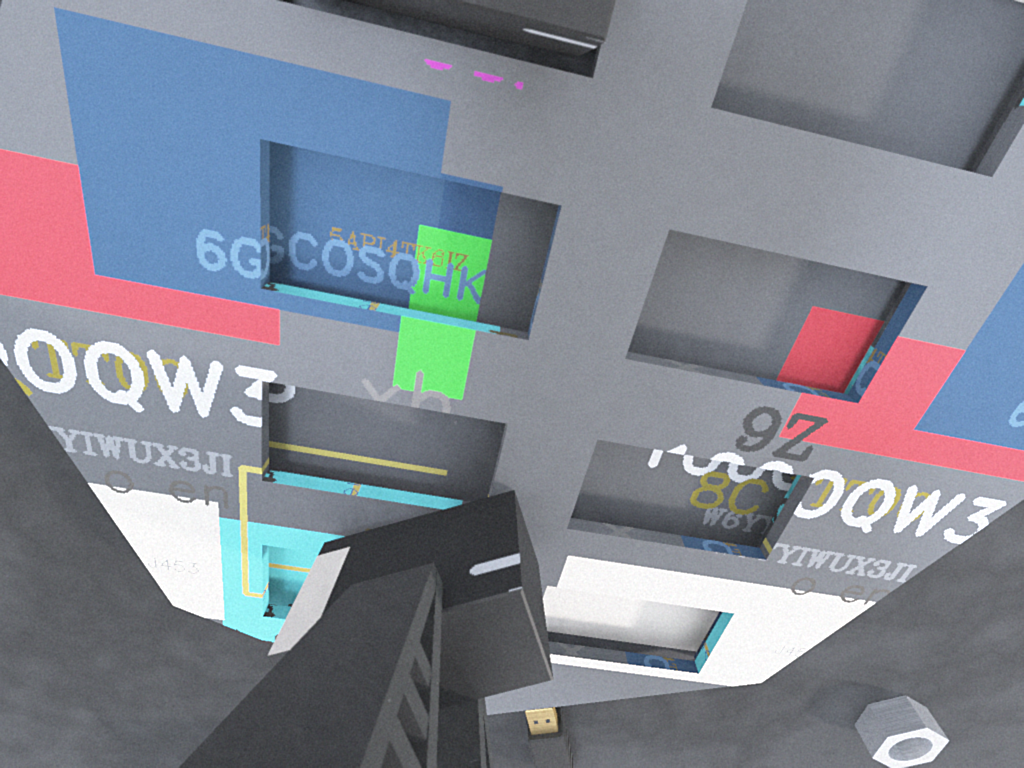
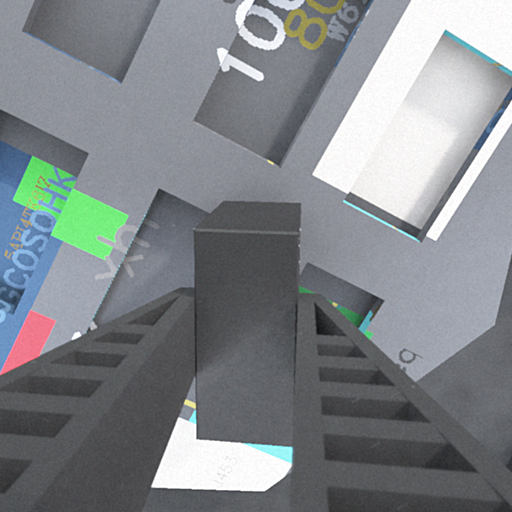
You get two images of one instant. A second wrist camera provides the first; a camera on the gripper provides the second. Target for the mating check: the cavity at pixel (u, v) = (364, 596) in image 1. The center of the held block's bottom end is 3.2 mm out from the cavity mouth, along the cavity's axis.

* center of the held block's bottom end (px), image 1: [433, 552]
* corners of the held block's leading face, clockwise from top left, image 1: [324, 541], [514, 488], [538, 562], [357, 611]
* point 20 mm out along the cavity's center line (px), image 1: [341, 676]
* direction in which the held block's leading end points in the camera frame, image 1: [-0.04, -0.31, 0.95]
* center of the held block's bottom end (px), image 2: [261, 283]
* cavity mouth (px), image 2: [302, 353]
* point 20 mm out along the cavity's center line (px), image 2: [316, 402]
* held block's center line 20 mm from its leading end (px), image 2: [252, 316]
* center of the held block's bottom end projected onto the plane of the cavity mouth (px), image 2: [260, 278]
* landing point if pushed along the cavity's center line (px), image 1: [435, 541]

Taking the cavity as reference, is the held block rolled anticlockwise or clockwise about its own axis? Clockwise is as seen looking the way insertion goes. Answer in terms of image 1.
anticlockwise

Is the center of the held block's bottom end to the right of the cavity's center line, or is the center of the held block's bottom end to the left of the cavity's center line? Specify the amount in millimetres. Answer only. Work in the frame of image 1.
12.8 mm right

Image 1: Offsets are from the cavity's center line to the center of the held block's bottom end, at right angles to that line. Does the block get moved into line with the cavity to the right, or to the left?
left

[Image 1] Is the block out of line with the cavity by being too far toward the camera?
Yes

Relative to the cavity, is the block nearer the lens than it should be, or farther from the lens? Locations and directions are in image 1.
Nearer

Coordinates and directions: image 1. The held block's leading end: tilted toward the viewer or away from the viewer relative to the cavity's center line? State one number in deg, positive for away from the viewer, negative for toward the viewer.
10

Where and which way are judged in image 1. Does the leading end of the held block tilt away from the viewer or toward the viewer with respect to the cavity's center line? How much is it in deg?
10 degrees away
